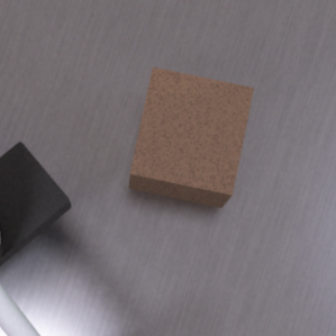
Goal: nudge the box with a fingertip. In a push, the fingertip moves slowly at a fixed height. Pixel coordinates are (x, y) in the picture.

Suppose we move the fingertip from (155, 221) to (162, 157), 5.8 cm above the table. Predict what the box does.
It slides, and turns clockwise by about 15° (seen from above).
